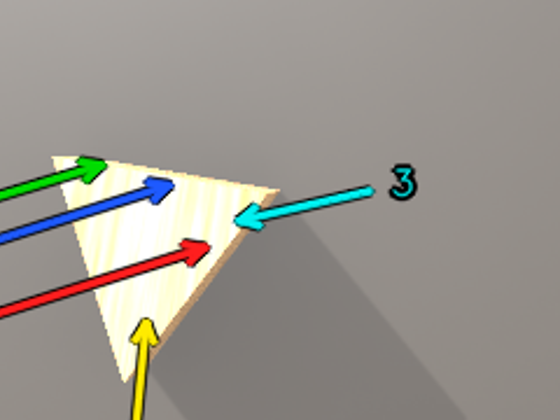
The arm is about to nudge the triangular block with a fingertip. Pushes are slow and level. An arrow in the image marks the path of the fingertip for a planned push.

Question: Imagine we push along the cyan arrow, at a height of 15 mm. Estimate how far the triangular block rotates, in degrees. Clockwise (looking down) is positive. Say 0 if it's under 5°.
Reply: -9
